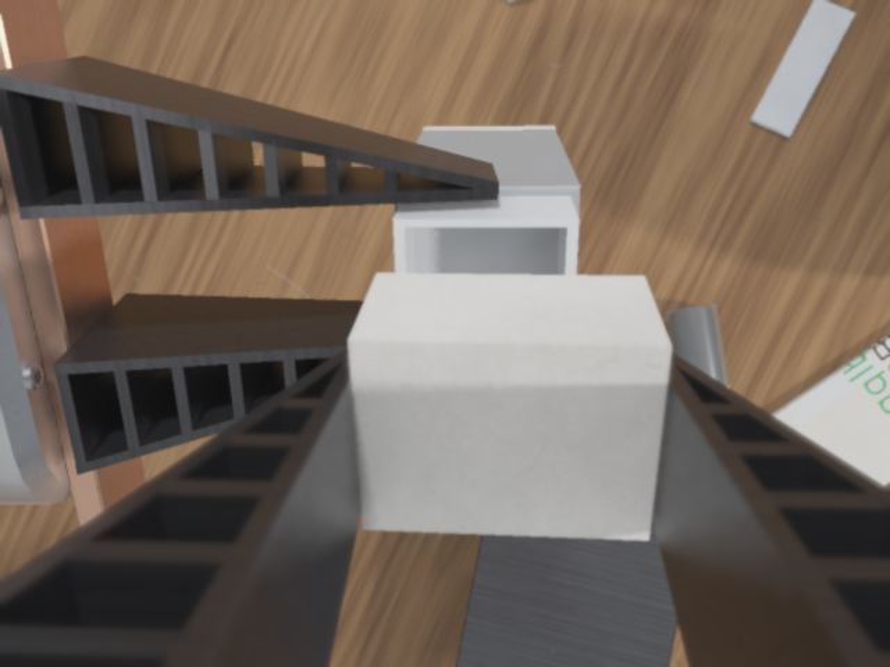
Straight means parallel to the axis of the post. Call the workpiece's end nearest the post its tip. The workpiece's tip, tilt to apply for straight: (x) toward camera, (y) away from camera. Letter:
y
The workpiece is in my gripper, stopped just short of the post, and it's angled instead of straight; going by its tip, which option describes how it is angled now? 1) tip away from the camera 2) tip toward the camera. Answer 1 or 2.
2
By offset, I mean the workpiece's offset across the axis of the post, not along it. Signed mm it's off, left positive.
-4 mm
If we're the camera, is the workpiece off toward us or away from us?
away from us
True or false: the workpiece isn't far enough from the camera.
False
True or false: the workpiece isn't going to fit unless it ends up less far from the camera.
True
